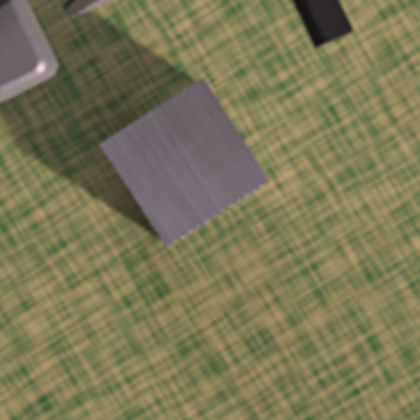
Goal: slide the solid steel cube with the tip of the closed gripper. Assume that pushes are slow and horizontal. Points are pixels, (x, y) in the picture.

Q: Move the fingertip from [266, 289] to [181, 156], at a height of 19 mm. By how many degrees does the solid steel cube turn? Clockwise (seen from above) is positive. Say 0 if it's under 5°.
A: 0
